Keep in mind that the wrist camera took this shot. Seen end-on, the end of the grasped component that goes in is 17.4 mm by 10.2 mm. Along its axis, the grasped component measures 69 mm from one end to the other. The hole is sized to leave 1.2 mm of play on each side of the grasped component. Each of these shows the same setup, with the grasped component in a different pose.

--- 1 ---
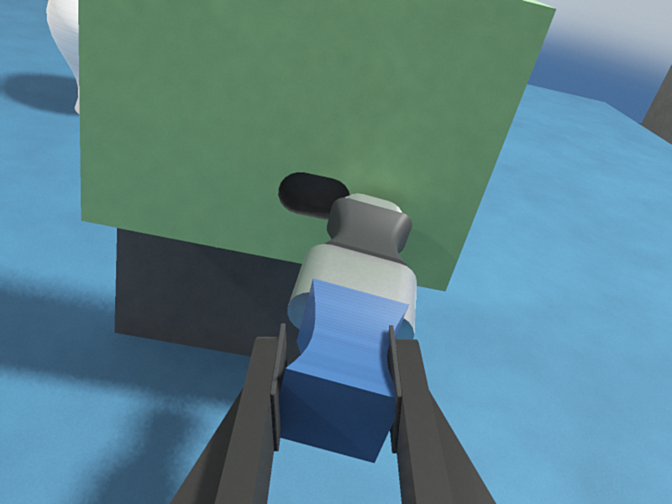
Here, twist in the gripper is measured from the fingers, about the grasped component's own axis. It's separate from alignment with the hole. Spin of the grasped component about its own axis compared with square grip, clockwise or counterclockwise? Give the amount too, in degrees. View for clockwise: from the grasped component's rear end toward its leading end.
12° clockwise
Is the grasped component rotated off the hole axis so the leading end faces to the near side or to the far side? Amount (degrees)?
4° to the near side

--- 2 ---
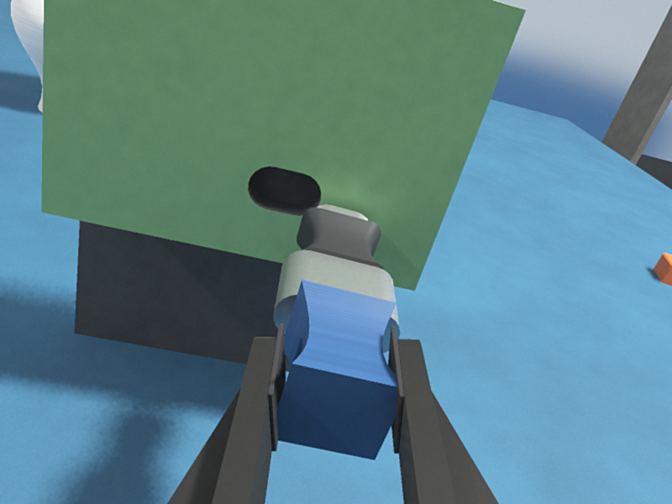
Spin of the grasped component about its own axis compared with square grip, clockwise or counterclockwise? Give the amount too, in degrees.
15° clockwise
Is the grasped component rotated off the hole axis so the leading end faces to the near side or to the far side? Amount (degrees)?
1° to the near side

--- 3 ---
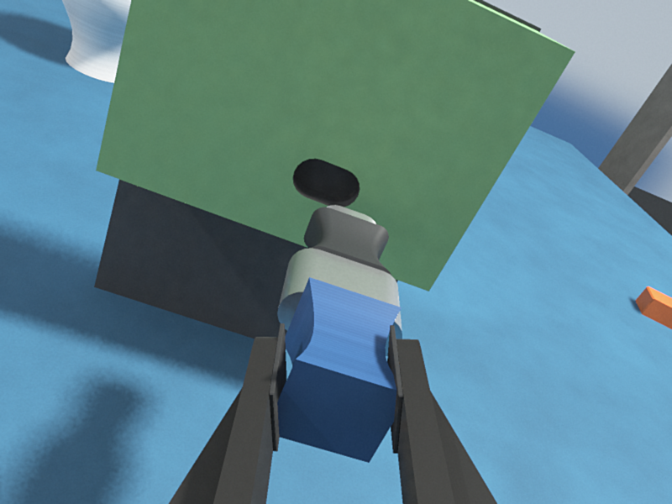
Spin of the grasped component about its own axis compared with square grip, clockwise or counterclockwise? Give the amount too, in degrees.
19° clockwise
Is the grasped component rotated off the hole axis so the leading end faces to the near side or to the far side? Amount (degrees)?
0°

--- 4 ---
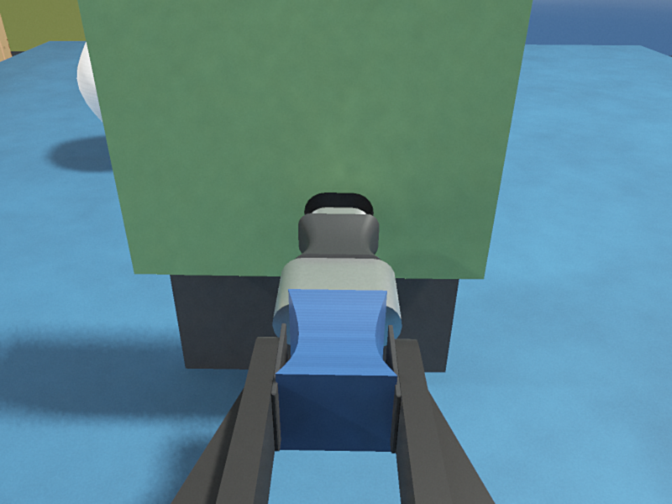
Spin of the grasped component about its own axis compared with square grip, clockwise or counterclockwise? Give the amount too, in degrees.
0°
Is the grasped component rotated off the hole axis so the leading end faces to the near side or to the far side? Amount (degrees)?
0°

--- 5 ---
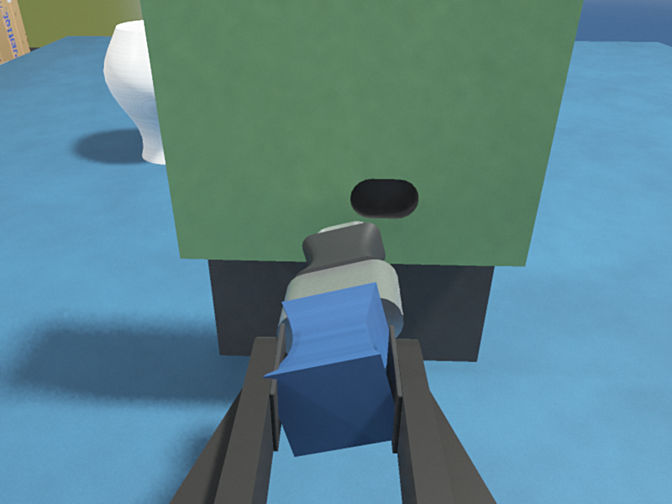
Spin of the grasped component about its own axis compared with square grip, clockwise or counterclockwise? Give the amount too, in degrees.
15° counterclockwise
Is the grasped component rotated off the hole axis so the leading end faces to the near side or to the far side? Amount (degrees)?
6° to the far side

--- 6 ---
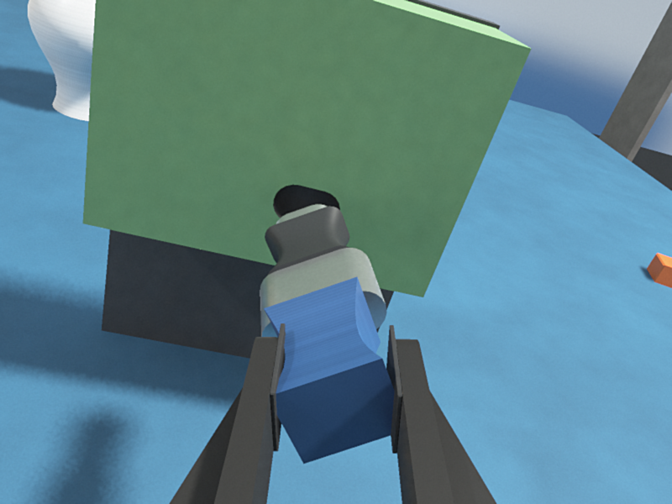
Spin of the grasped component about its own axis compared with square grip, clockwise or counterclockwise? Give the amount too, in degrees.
18° counterclockwise
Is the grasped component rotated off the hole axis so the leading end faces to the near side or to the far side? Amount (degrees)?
0°

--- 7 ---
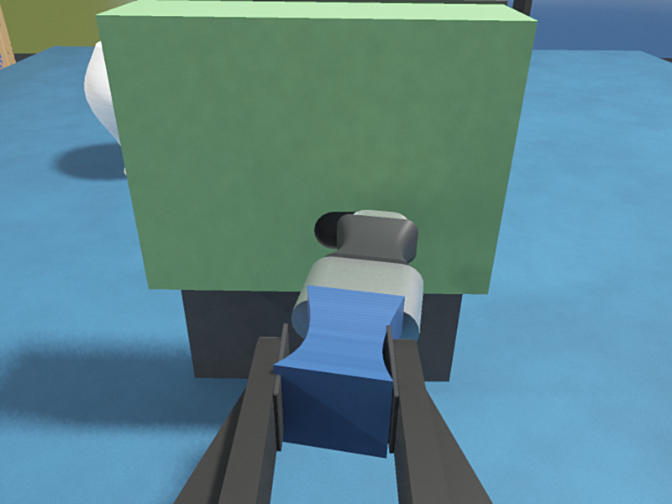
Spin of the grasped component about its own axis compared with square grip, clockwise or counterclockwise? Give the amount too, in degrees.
0°
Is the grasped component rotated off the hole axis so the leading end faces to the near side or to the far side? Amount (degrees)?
1° to the far side

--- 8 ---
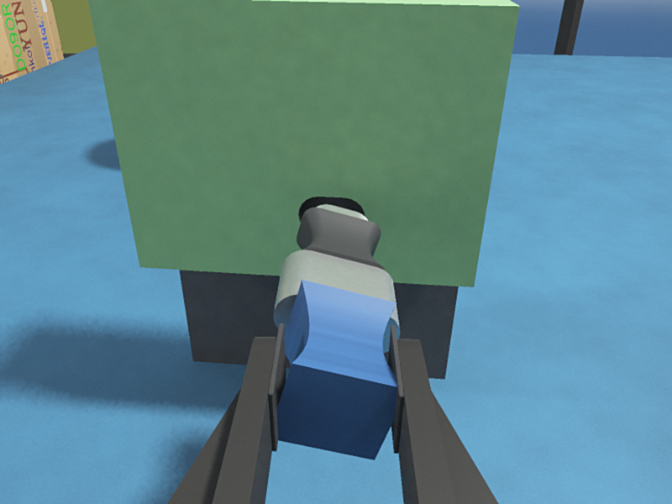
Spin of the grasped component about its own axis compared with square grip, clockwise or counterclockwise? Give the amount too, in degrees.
15° clockwise
